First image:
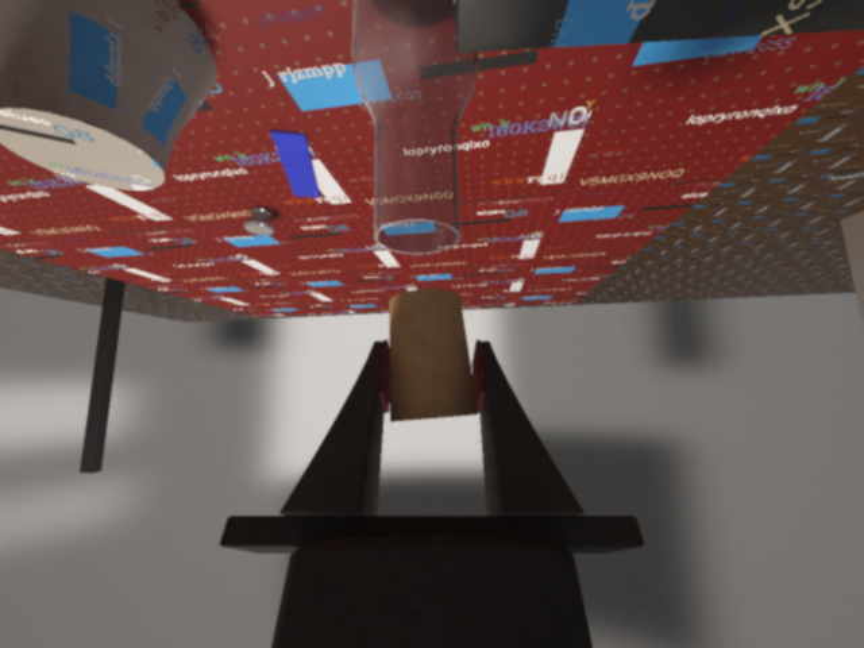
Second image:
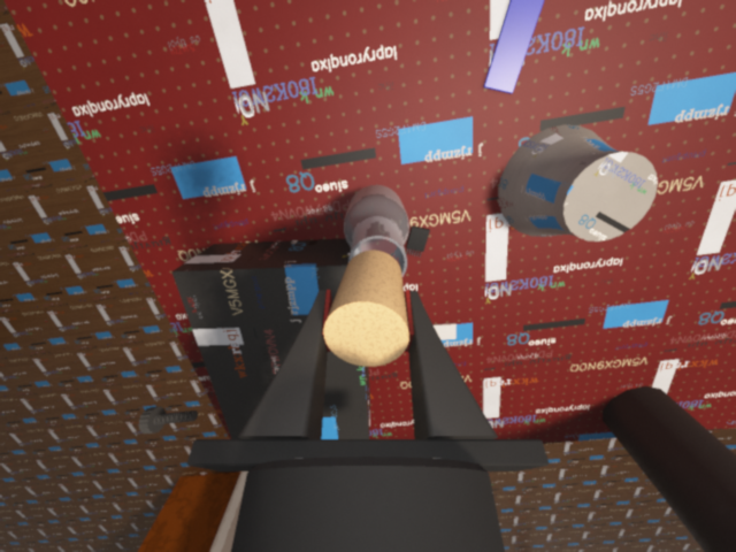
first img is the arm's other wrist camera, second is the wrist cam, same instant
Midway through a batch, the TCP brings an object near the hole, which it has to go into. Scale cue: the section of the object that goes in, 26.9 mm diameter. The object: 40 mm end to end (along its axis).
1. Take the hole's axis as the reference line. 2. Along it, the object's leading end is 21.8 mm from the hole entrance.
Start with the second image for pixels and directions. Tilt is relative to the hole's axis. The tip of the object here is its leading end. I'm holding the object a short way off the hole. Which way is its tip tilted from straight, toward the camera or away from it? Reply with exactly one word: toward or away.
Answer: toward

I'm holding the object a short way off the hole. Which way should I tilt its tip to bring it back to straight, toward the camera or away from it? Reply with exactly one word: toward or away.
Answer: away

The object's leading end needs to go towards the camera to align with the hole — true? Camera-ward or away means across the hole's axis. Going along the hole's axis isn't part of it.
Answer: no

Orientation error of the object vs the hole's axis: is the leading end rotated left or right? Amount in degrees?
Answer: right, 4 deg

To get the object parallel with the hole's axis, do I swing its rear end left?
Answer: no

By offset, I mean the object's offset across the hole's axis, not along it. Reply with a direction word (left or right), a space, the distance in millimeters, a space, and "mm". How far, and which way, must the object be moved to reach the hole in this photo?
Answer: right 2 mm

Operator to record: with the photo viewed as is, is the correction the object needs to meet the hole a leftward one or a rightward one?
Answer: Rightward
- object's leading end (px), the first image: (424, 301)
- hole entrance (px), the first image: (417, 238)
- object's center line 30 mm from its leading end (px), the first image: (431, 387)
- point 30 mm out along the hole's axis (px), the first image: (418, 322)
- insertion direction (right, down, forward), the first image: [-0.02, -0.99, 0.16]
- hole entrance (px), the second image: (377, 264)
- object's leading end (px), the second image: (373, 275)
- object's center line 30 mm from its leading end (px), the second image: (368, 317)
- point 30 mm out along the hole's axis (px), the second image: (378, 290)
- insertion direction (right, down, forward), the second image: [0.02, -0.42, 0.91]
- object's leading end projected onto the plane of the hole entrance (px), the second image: (373, 257)
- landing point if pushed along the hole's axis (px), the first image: (424, 242)

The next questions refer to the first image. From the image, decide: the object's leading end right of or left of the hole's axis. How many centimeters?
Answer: right, 0.2 cm

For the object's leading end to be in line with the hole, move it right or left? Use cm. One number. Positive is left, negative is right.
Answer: 0.2
